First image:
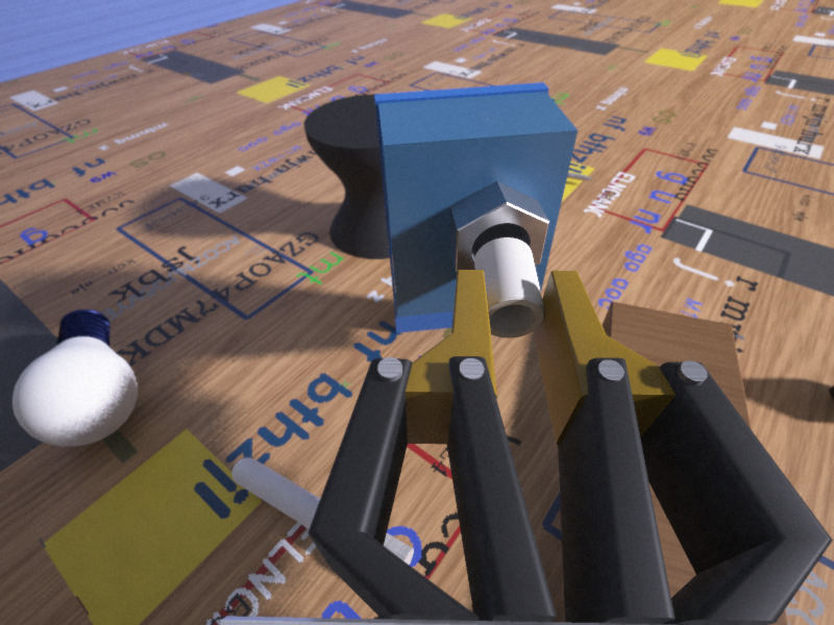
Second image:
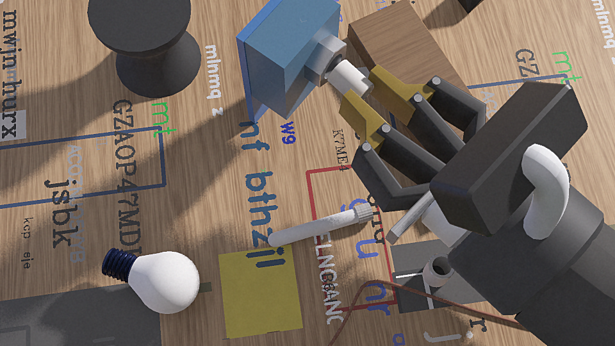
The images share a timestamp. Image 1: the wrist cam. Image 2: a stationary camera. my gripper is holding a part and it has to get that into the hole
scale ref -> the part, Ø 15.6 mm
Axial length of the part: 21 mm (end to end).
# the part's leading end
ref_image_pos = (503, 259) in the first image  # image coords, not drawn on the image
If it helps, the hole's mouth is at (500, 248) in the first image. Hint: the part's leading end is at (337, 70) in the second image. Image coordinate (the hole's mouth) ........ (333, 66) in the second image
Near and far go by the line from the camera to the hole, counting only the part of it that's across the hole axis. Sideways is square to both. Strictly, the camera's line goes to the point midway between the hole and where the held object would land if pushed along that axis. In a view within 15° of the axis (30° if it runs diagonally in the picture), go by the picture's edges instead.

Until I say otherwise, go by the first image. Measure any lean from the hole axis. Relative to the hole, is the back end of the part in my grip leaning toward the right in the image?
No
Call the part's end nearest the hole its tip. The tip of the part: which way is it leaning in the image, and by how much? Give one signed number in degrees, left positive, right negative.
-8°
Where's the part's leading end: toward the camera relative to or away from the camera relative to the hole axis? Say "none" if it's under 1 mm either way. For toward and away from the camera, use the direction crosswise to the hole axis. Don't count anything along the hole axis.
Away
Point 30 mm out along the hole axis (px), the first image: (532, 328)
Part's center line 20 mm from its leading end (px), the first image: (511, 315)
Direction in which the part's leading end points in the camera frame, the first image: [0.02, -0.76, 0.65]
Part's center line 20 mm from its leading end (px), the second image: (363, 93)
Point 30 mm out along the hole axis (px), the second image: (377, 95)
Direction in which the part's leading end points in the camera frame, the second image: [-0.71, -0.68, 0.19]
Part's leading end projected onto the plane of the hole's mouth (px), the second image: (333, 67)
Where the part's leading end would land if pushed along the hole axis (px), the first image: (500, 253)
